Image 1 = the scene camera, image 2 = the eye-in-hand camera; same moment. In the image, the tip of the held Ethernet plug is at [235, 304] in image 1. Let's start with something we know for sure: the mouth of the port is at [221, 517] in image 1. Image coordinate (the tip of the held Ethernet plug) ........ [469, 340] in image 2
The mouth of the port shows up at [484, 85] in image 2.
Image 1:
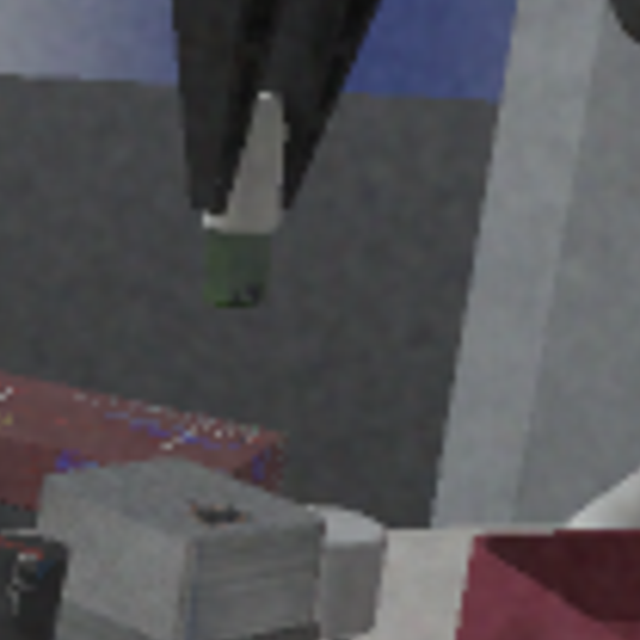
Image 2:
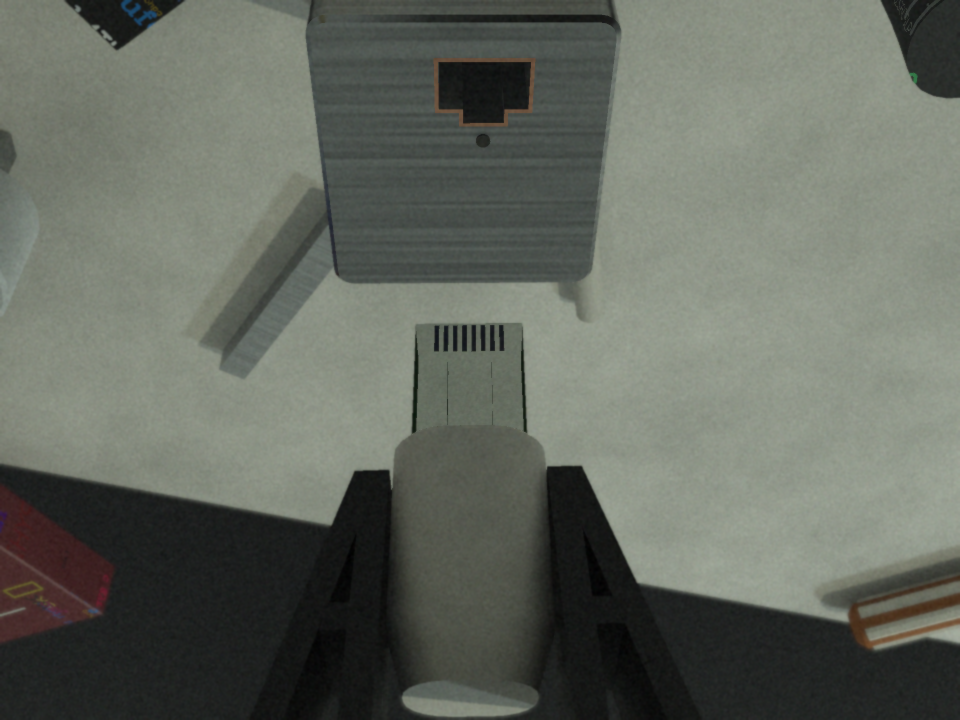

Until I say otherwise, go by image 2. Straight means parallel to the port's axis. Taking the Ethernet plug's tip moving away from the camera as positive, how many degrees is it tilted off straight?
-6°

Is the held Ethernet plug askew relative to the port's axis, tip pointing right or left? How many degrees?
Right, 1°

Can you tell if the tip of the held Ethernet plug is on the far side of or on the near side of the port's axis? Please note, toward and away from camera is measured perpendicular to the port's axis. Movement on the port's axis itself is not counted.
Far side

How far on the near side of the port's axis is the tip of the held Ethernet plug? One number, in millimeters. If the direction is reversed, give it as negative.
-6.3

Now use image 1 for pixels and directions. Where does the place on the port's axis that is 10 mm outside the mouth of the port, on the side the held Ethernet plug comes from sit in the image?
[228, 469]

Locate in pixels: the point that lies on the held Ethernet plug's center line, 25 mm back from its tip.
[244, 174]

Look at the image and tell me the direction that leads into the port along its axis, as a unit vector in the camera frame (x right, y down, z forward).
[-0.12, 0.88, 0.46]

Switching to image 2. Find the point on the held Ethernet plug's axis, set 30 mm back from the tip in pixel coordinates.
[470, 592]

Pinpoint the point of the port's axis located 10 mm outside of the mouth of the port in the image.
[486, 129]

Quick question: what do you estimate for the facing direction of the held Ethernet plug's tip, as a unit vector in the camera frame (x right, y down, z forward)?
[-0.01, -0.80, 0.60]

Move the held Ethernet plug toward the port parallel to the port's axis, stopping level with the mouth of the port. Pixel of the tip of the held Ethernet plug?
[464, 126]

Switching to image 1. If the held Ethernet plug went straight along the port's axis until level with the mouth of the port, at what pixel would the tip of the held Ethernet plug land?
[208, 506]
